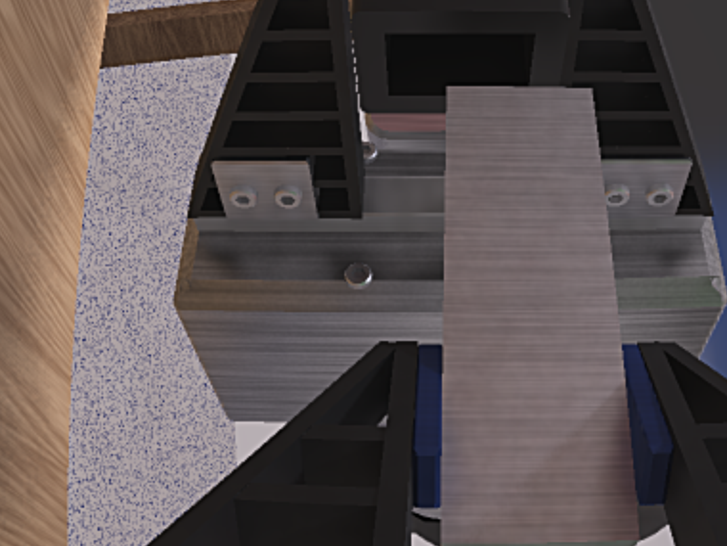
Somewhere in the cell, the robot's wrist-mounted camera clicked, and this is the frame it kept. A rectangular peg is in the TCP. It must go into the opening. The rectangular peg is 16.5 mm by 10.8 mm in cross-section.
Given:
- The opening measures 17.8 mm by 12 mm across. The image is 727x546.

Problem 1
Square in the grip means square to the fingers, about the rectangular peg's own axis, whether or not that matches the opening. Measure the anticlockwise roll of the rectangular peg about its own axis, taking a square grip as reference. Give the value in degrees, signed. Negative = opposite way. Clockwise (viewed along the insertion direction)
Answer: 0
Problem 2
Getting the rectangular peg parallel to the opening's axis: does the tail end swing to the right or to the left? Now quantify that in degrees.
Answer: right, 1°
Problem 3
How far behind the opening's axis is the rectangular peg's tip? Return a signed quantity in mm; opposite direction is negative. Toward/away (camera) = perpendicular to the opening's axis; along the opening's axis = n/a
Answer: 0
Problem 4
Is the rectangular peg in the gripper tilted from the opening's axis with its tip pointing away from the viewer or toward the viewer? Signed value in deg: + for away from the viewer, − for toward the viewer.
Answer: 6
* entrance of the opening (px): [459, 65]
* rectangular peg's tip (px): [516, 111]
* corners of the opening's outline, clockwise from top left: [384, 33], [535, 33], [527, 95], [388, 96]
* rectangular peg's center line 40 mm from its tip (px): [530, 427]
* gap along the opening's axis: 7 mm
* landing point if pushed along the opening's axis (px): [513, 65]
